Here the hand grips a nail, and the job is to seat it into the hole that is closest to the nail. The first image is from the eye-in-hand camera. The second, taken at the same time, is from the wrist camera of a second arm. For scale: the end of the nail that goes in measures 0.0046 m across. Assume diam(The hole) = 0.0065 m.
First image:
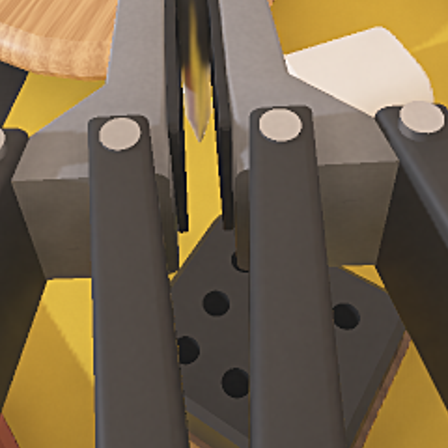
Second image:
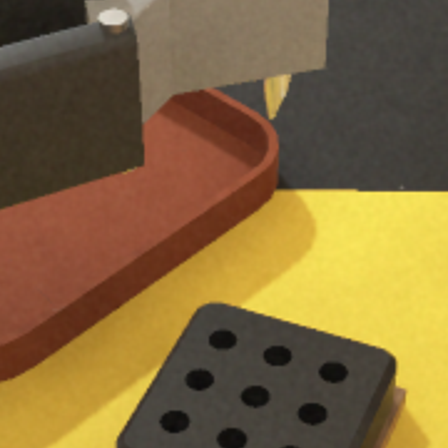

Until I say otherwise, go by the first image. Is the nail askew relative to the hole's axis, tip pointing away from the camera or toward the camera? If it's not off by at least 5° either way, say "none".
Toward
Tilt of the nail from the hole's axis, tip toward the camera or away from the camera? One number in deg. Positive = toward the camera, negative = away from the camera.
8
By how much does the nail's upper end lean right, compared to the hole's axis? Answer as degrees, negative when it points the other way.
0
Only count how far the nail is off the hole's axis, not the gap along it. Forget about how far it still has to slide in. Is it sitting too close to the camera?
Yes
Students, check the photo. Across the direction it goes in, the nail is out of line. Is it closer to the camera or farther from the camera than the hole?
Closer
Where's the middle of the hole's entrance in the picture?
[216, 303]
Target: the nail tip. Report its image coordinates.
[200, 141]
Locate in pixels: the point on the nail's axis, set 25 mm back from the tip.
[192, 24]
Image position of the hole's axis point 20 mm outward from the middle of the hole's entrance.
[213, 259]
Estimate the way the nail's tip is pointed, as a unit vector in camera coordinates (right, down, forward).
[0.08, 0.81, 0.58]
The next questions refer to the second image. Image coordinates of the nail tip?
[270, 118]
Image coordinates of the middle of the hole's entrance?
[277, 355]
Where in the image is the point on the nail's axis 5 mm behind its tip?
[274, 96]
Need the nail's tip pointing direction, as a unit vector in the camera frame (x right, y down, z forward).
[-0.13, 0.68, 0.72]
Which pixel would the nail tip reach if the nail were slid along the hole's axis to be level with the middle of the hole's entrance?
[266, 353]
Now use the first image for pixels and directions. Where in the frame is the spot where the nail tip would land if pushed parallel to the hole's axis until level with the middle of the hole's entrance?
[211, 313]
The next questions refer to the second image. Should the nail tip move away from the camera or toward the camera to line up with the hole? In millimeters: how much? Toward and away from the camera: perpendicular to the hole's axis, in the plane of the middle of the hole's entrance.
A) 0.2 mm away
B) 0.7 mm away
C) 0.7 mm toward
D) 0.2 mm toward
C
